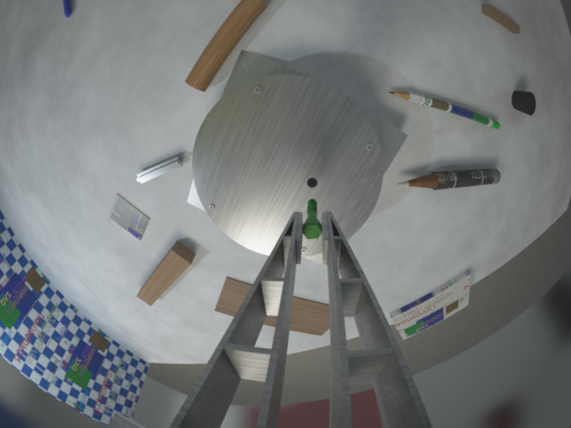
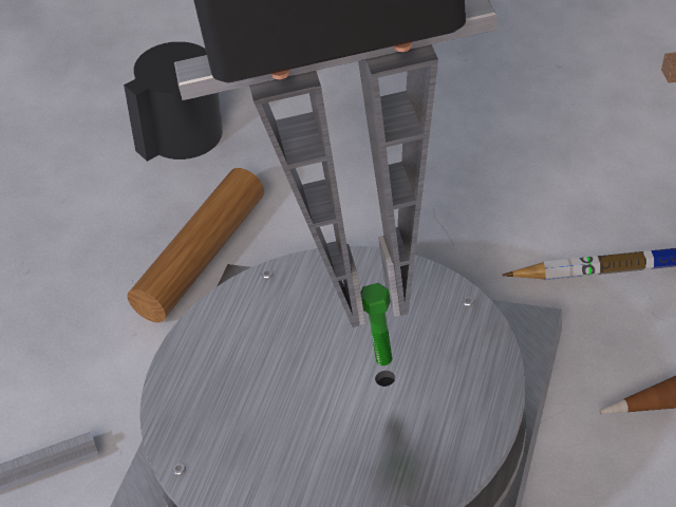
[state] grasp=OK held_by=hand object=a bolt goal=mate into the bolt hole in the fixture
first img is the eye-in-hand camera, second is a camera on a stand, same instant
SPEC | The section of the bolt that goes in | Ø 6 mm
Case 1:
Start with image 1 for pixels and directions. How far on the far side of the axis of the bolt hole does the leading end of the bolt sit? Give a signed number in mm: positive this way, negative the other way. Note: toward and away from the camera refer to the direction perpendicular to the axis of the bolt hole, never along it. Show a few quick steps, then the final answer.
Image 1: tip at (312, 202), bolt hole at (312, 182)
Image 2: tip at (384, 359), bolt hole at (385, 378)
Let g be the gap along the axis, d the offset away from image 1's camera, and s the offset to the right in image 1
s ≈ -0.2 mm
In image 1 it looks 12.5 mm out along the axis: 0.34 g + 0.94 d = 12.5
In image 2 it looks 6.5 mm out along the axis: 0.63 g - 0.77 d + 0.09 s = 6.5
Solving: g = 18.4 mm, d = 6.6 mm
Answer: 6.6
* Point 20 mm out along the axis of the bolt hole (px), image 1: (312, 193)
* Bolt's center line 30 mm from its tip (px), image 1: (312, 227)
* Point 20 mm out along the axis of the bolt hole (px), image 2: (379, 342)
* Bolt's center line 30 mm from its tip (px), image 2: (375, 302)
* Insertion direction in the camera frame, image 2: [0.12, 0.70, 0.70]
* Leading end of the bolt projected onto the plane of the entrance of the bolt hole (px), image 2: (389, 392)
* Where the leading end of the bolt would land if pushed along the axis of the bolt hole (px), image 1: (312, 191)

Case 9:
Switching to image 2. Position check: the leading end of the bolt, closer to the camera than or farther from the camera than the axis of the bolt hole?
Closer
